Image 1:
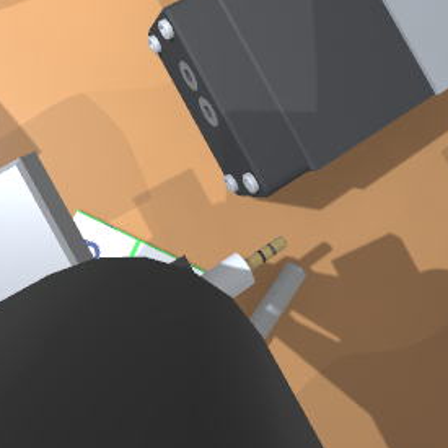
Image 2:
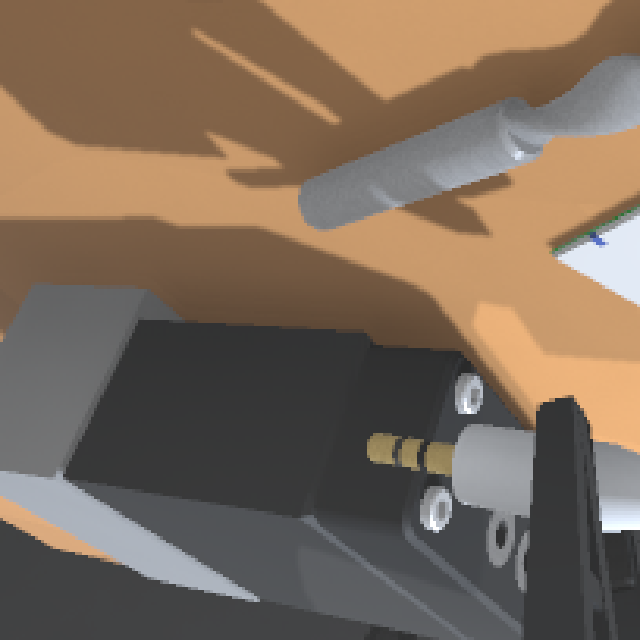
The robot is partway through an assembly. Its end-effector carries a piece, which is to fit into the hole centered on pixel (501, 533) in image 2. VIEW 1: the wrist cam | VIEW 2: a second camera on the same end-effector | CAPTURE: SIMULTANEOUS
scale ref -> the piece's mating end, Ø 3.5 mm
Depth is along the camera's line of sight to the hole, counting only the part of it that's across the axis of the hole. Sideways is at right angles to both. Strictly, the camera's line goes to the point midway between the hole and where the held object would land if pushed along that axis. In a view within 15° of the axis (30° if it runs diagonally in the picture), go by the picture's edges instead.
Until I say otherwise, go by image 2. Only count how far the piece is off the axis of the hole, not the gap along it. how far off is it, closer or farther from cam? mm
closer, 41.0 mm

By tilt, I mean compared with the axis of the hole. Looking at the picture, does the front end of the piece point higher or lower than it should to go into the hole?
higher

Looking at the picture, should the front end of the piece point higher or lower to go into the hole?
lower

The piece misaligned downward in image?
No

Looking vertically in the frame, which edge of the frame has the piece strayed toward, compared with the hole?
The top edge

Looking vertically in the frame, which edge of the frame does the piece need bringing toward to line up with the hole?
The bottom edge
